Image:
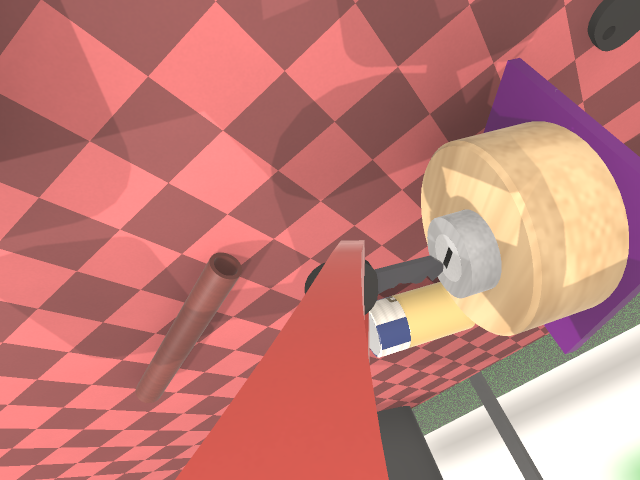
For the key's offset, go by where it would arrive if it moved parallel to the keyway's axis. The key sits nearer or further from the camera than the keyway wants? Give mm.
Nearer, 1.5 mm.
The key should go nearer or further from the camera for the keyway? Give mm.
Further, 1.5 mm.
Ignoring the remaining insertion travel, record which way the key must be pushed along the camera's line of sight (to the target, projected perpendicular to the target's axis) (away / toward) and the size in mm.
Away, 1.5 mm
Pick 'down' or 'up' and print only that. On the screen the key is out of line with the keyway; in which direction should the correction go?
up
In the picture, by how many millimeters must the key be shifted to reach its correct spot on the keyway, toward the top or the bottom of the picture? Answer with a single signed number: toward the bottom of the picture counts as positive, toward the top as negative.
-1.6 mm
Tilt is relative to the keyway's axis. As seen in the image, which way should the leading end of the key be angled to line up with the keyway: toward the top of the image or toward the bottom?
top
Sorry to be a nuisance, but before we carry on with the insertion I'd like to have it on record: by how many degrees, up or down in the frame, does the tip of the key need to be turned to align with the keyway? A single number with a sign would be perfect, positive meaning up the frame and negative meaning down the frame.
+2°
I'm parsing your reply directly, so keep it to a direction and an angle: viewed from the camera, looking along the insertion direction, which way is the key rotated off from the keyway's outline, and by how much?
counterclockwise 21°
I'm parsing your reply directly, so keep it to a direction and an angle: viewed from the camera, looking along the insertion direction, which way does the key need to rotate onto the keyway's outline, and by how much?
clockwise 21°
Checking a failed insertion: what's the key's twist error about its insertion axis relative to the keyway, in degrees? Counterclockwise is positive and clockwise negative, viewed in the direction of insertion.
21°
